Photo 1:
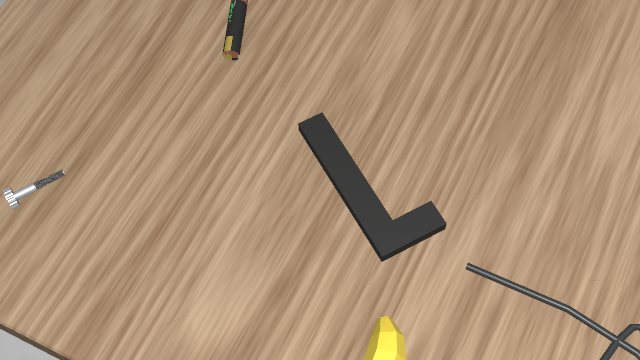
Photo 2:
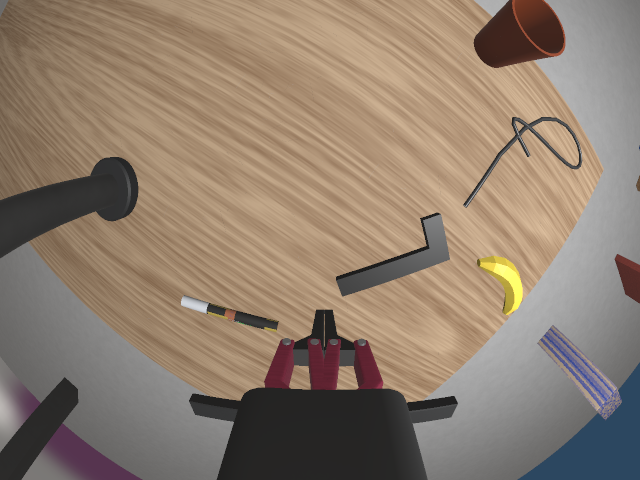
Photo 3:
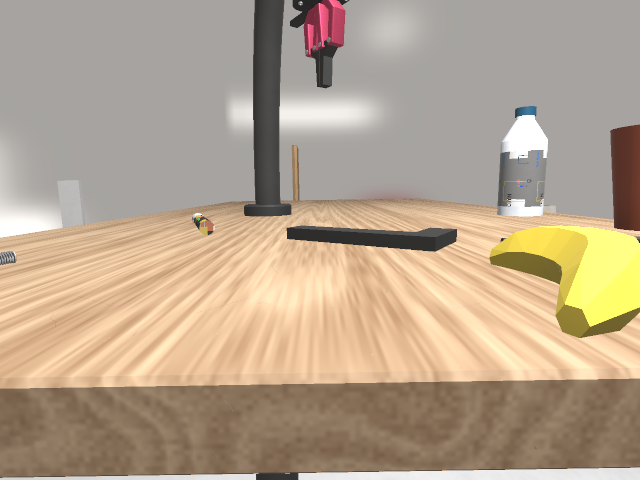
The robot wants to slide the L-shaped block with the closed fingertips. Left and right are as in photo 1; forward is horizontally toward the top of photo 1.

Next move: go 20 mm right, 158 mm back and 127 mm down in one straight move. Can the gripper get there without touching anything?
Yes.
